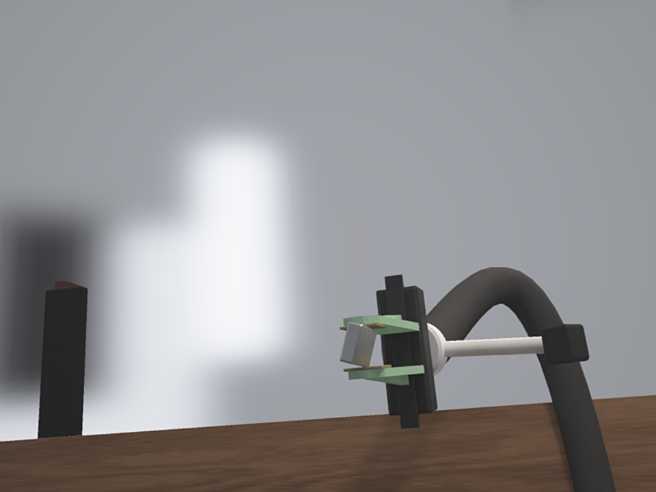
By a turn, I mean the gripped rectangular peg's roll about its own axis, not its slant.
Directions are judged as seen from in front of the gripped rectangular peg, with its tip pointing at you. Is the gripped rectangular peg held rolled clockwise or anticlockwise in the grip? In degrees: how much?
19 degrees clockwise
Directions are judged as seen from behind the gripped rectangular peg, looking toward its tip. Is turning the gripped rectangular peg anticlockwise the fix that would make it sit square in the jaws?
No
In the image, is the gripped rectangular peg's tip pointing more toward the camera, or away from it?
Toward
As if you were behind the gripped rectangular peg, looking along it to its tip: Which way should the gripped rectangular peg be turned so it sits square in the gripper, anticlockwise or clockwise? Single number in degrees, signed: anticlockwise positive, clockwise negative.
-19
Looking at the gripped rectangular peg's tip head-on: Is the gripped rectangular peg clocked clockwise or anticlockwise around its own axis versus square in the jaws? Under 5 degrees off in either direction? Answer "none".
Clockwise
